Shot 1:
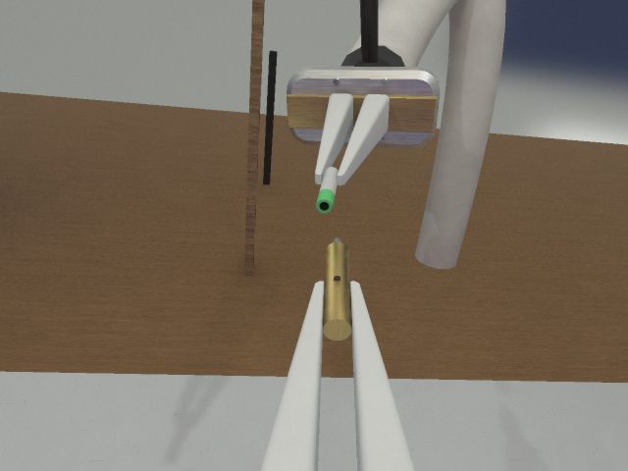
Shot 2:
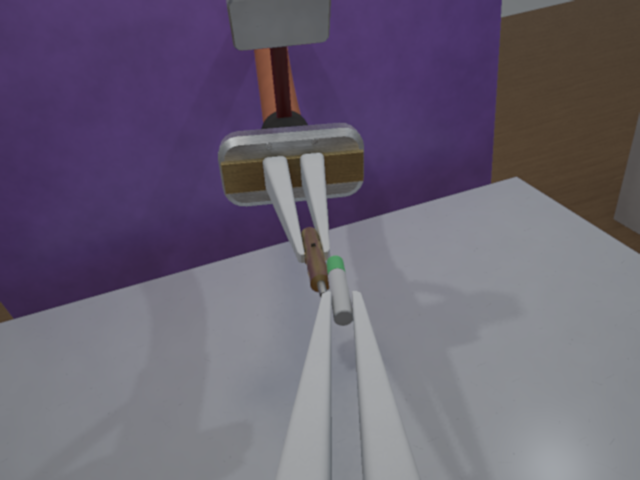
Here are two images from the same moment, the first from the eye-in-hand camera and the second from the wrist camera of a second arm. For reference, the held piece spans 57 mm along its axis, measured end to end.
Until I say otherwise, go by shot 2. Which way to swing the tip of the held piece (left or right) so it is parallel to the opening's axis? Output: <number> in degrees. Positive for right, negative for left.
-5

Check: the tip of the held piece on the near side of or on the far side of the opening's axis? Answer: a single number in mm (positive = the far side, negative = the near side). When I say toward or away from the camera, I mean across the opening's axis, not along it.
16.7

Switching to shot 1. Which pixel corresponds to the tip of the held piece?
(337, 241)

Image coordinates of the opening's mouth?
(324, 206)

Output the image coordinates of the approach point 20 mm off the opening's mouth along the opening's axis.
(318, 229)

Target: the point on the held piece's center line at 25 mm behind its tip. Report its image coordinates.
(337, 273)

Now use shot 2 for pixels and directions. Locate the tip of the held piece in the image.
(323, 295)

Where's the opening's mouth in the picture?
(334, 262)

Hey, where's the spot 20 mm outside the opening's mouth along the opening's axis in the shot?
(331, 239)

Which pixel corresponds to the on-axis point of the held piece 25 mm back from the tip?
(316, 265)

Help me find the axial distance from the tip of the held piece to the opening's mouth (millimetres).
0.3

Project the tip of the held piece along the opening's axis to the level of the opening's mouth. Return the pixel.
(323, 295)

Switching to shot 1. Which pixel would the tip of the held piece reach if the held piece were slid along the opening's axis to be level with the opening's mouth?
(337, 241)

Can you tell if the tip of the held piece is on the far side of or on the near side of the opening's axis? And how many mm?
15.9 mm to the far side
